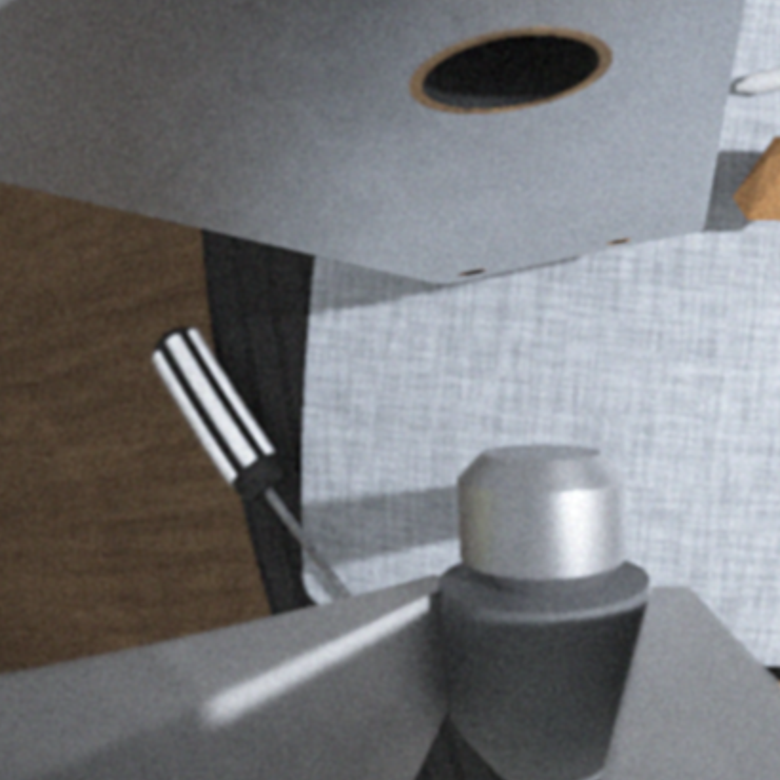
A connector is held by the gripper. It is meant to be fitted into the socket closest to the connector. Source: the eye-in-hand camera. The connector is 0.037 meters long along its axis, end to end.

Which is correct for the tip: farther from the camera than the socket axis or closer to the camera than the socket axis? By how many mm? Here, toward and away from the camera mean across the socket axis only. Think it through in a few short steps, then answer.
Tip at (541, 452), socket at (511, 75)
Gap along the axis ≈ 39.2 mm
Pushed straight in, it lands at (481, 101)
Its miss has a component of 20.9 px farther from the camera
Scale that way ≈ 3.47 px/mm
Offset = 20.9 / 3.47 = 6.0 mm
Answer: 6.0 mm farther

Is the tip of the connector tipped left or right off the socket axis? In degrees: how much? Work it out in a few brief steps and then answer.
Tip at (541, 452)
30 mm back along its center line: (550, 705)
If it were straight, that would be at (601, 701)
The difference has a component of 50.8 px left
At about 8.59 px/mm, that's 50.8 / 8.59 = 5.9 mm
Its rear end leans asin(5.9 / 30) = 11° that way, so its tip points right
Answer: 11° right

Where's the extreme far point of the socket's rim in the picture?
(513, 106)

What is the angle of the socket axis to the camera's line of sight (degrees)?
67
